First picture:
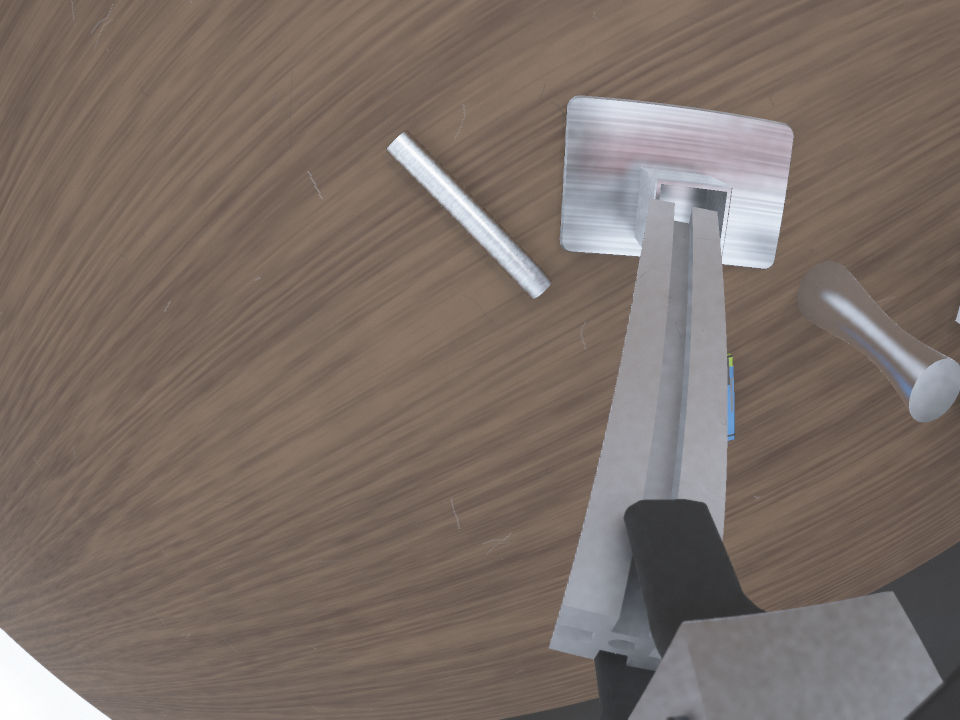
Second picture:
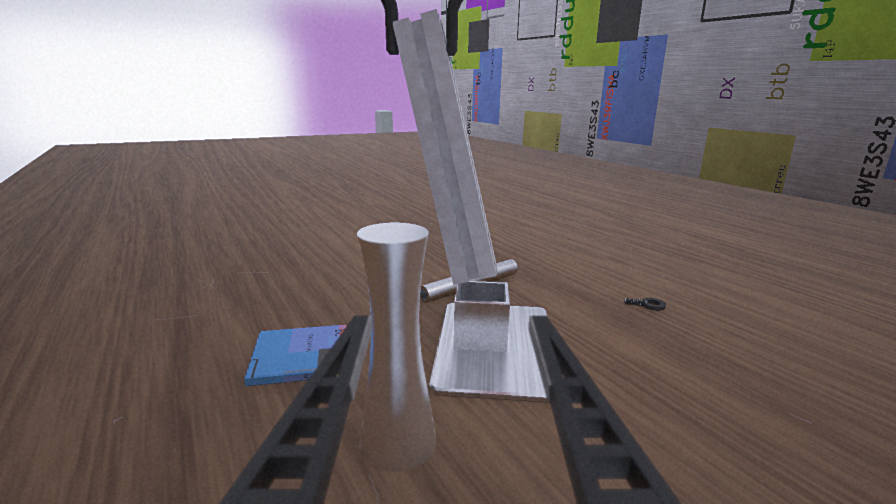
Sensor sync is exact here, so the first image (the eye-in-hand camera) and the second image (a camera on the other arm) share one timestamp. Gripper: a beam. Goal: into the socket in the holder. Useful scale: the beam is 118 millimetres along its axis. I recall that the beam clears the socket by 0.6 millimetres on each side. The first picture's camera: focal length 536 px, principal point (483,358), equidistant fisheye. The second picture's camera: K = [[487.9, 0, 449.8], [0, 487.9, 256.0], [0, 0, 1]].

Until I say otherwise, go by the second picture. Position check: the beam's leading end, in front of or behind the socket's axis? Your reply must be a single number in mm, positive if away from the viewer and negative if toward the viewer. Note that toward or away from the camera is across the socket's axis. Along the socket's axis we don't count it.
+5
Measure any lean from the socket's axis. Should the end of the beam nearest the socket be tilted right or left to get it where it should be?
left
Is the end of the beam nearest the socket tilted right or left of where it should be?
right
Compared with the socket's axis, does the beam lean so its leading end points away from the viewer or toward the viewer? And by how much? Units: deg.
13.8 deg toward
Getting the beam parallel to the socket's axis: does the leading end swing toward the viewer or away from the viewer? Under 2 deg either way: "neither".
Away
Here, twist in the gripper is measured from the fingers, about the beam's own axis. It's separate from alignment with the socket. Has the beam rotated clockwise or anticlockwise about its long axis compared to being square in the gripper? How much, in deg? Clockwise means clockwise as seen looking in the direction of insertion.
1.9 deg clockwise
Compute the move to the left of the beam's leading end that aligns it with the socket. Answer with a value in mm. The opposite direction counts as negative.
-3
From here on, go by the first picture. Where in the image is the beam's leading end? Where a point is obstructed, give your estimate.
(677,234)
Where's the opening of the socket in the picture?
(690,221)
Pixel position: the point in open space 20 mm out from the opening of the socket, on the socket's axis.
(710,238)
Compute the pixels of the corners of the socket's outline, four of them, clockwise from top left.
(661,183), (727,191), (717,258), (653,251)
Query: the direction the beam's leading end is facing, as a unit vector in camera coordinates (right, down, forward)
[0.32, -0.65, 0.69]
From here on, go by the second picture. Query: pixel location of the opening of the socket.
(482,291)
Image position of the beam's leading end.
(476,277)
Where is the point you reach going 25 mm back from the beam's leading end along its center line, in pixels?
(464,225)
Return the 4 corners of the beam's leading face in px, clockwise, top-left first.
(458,277), (497,269), (496,276), (453,284)
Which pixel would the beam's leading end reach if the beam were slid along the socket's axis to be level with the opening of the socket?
(475,286)
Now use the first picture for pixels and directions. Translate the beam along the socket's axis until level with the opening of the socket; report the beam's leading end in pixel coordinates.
(673,230)
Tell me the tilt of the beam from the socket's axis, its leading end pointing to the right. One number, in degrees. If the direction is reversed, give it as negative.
+13.4
